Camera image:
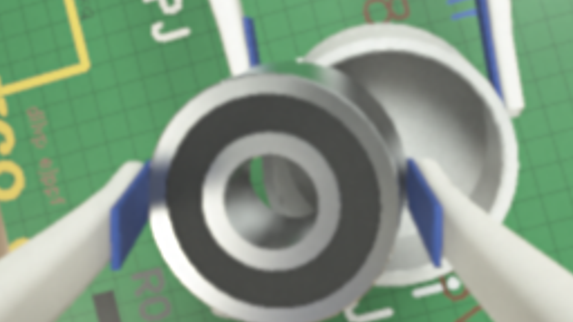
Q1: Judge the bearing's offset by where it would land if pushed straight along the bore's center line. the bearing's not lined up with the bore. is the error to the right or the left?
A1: to the left
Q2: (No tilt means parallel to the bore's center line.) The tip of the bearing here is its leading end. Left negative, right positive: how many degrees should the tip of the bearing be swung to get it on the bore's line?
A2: -7°
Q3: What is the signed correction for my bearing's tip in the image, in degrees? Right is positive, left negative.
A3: -7°
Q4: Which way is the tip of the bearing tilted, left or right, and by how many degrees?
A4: Right, 7 degrees
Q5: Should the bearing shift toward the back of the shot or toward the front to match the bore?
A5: Toward the front
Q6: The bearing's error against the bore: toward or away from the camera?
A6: Away
